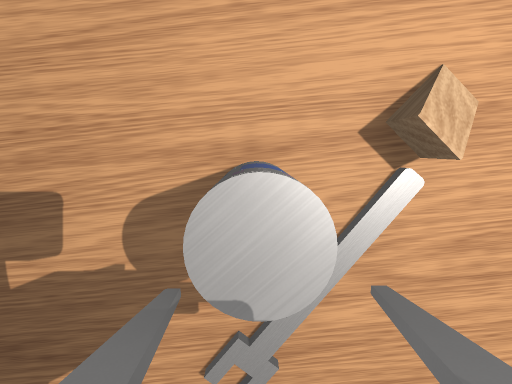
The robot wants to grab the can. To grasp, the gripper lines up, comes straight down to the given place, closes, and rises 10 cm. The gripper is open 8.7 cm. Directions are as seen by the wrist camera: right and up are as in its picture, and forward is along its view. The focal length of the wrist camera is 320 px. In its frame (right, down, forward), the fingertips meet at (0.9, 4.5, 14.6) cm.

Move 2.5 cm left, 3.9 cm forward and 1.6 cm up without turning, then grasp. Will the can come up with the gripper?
No

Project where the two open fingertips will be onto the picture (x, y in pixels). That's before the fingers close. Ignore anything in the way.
(153, 243) and (303, 240)

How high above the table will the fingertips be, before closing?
7.4 cm
